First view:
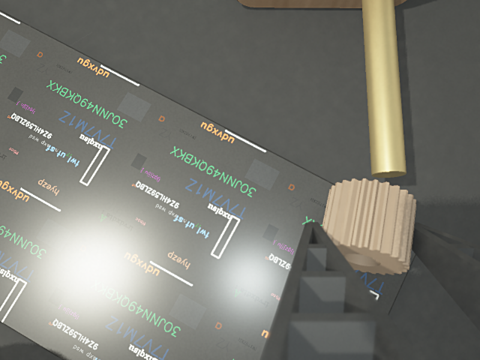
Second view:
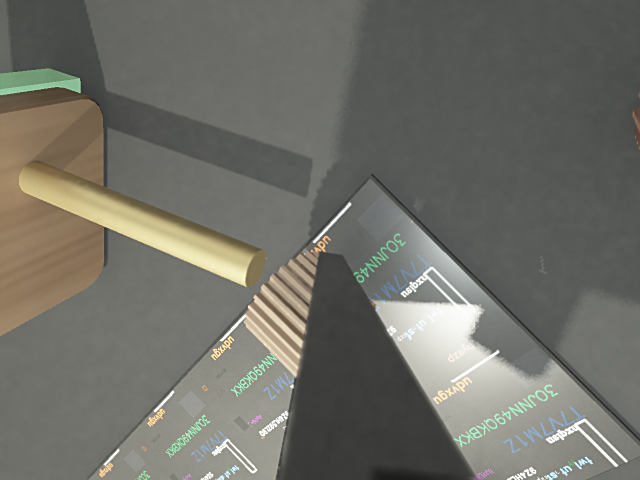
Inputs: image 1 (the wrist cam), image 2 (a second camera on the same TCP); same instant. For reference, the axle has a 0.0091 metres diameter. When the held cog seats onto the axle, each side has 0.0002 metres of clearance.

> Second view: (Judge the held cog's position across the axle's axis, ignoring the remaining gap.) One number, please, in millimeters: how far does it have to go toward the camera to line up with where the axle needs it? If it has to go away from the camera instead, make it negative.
+5 mm
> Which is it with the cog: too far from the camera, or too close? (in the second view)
Too far from the camera, 5 mm.
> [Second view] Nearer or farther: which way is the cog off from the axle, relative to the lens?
Farther
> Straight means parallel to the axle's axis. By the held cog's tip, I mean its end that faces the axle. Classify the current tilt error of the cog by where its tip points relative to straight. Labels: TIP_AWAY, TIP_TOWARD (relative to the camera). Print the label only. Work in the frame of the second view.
TIP_AWAY
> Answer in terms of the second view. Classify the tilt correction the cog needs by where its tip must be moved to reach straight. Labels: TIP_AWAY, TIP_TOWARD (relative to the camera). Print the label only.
TIP_TOWARD
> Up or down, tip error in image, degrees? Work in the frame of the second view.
Up 20°
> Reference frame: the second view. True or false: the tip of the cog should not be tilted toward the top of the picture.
True
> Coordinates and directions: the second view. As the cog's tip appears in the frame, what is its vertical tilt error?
Tip tilted up
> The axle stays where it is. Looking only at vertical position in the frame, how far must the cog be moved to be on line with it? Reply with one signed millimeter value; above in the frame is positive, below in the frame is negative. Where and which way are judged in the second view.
+2 mm
